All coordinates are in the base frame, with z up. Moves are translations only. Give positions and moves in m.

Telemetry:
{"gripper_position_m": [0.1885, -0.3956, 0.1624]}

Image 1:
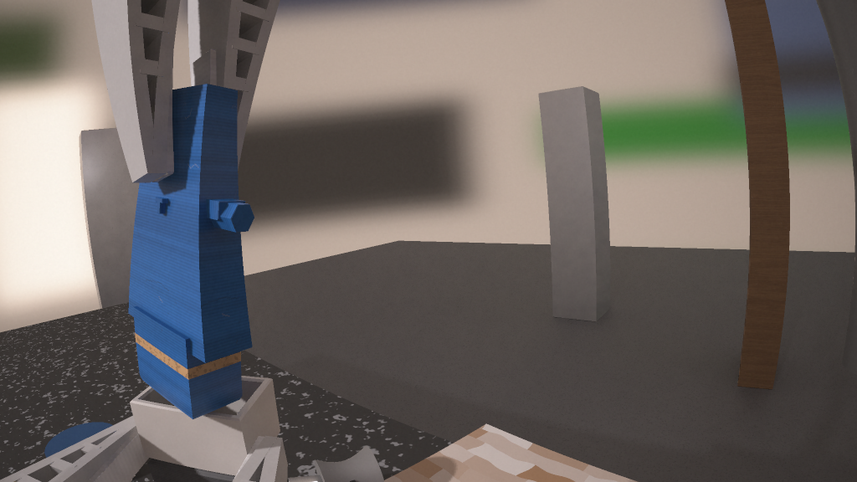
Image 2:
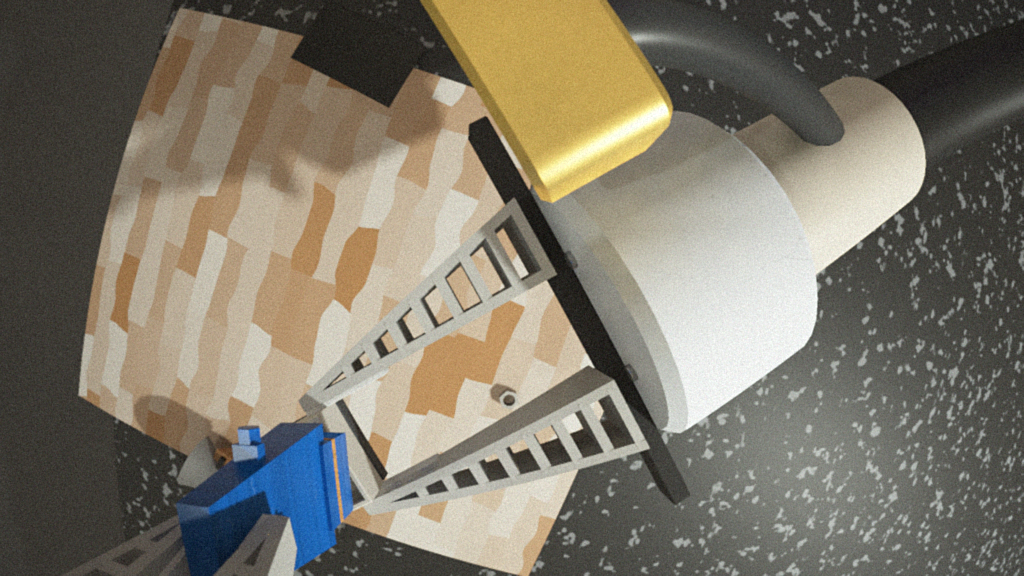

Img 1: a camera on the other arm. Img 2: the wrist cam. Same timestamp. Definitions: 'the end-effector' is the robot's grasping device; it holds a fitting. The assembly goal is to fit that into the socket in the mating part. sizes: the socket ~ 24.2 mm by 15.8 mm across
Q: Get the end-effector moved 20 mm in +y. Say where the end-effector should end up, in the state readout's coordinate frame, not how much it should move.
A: [0.1885, -0.3756, 0.1624]
